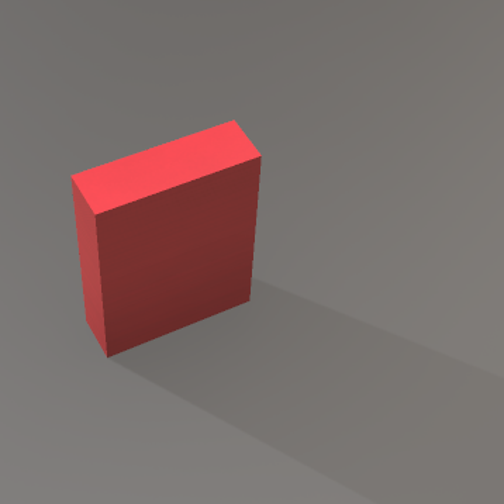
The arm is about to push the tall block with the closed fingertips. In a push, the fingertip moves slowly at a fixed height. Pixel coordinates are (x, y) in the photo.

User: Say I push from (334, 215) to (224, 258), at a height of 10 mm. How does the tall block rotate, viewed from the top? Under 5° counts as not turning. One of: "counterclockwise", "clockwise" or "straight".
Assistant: straight
